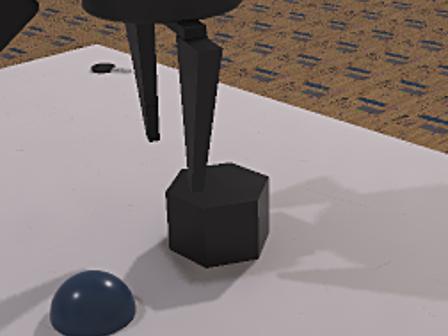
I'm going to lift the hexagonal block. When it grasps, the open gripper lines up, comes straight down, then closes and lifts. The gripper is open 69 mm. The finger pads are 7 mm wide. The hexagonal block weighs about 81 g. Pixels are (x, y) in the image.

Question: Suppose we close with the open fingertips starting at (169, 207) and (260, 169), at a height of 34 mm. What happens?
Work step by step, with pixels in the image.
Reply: Way in: clear.
The fingers overlap it by 3 mm from their tips.
Width at the pads: 53 mm
Once gripped, the pads press on it about 5° from head-on.
Weight: about 81 g
Center of mass: (219, 213), 2 mm horizontally from the middle of where it's gripped
The pads can hold that.
Answer: It's held firmly, and lifts cleanly.
